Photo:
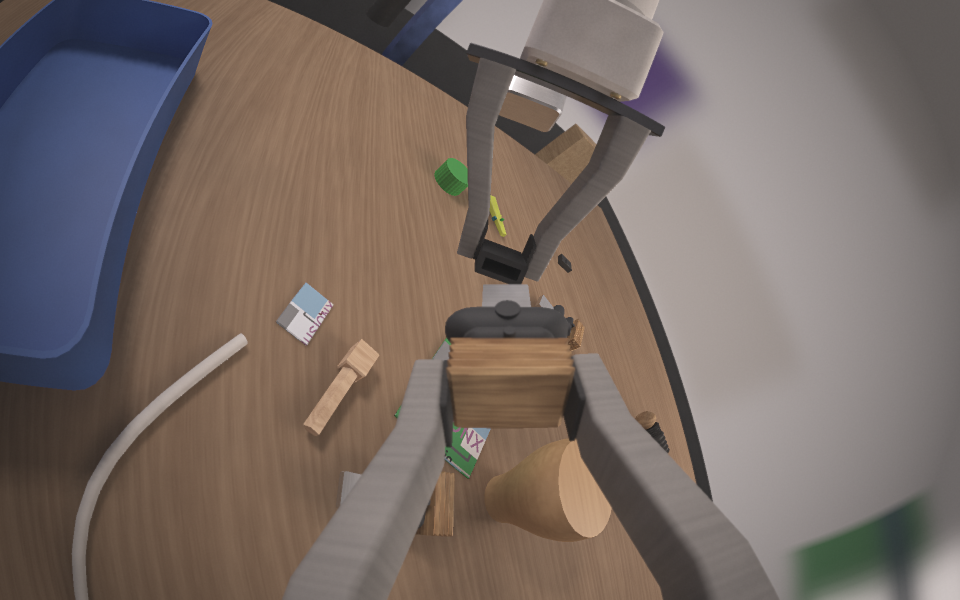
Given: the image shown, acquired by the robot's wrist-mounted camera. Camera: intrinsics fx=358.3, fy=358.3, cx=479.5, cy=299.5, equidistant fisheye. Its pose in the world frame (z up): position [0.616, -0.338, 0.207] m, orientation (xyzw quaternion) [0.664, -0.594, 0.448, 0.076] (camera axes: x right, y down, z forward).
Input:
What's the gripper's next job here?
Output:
Tilt the held part's back end 5.0 deg to the right and 14.2 deg toward the viewer, pivoting on its tip. Turn it 21.6 deg clockwise, as seen from its back end. Then guide it straight in.
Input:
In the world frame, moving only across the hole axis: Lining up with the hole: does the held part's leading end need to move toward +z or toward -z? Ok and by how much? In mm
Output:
0 mm
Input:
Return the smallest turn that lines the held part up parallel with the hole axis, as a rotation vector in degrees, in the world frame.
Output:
[3, 12, -9]
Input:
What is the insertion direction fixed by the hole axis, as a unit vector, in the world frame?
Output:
[0.79, -0.48, -0.39]
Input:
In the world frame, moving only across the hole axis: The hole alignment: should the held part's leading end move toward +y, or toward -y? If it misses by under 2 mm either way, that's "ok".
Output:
ok
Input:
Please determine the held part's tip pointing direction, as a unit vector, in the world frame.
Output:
[0.91, -0.36, -0.19]
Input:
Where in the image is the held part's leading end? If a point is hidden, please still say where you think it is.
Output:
[505, 289]
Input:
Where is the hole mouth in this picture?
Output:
[501, 269]
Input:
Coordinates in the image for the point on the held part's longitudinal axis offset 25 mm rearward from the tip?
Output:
[507, 331]
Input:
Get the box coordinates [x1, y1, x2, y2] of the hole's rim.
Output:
[481, 257, 521, 281]
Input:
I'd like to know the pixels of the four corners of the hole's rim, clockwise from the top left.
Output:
[485, 257], [521, 270], [516, 281], [481, 268]
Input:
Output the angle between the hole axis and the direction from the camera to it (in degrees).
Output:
17.2
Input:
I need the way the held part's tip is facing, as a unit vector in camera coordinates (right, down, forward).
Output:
[0.03, -0.60, 0.80]
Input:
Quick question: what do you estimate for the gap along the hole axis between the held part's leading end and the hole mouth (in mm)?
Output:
28
